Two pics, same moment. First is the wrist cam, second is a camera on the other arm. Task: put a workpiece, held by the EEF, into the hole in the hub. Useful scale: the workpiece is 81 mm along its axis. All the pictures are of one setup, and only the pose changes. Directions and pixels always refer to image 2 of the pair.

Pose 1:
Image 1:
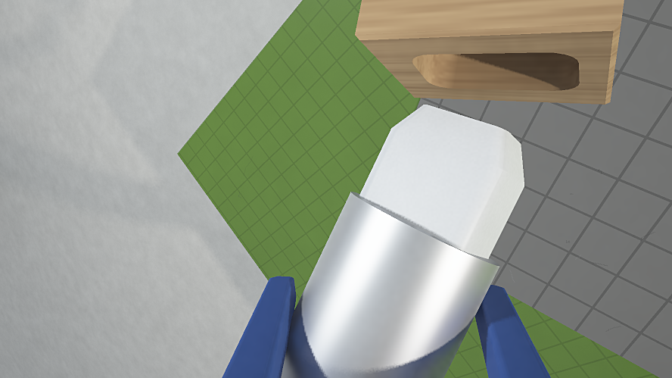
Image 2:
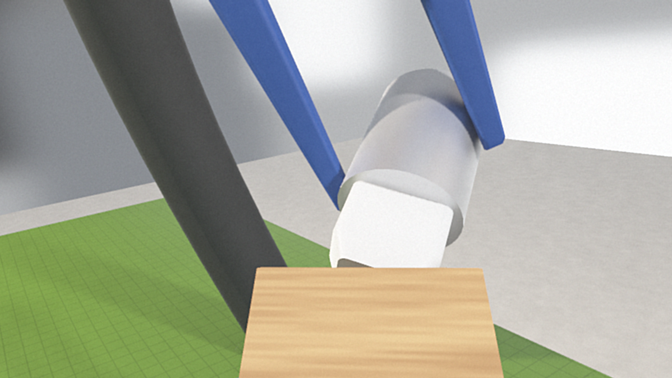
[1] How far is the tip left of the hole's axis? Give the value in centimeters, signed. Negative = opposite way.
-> -0.36

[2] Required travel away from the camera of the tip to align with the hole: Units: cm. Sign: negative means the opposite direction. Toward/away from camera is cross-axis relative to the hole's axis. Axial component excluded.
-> -0.24
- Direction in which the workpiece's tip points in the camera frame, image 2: [-0.37, 0.72, -0.58]

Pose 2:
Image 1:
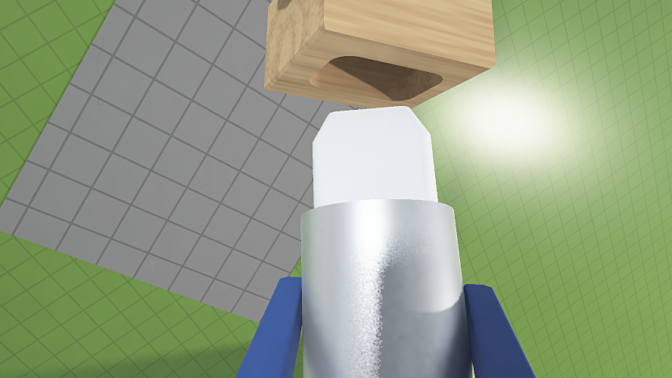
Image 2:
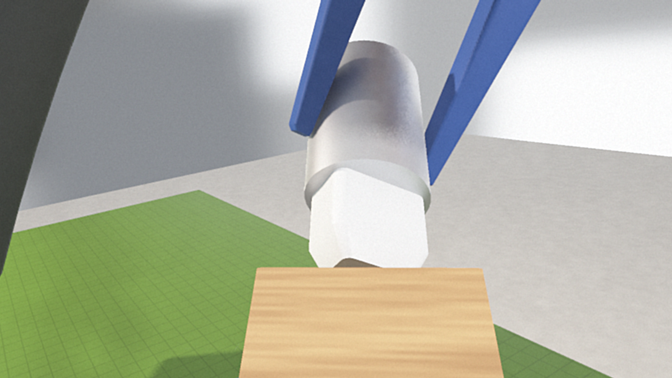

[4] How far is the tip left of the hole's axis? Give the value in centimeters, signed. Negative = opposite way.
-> -0.21

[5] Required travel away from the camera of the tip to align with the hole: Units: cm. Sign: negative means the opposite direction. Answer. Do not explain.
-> 0.00
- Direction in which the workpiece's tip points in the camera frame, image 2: [-0.08, 0.82, -0.56]
